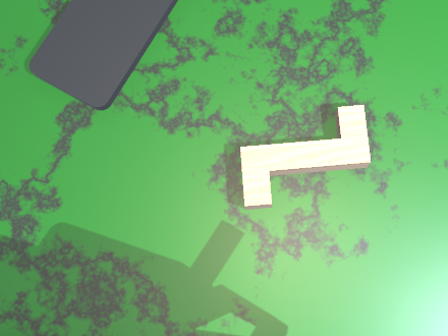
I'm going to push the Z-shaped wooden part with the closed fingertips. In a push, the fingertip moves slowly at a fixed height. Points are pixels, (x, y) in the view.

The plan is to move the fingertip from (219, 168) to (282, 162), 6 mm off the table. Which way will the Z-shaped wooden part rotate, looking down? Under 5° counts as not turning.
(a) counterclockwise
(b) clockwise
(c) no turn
c
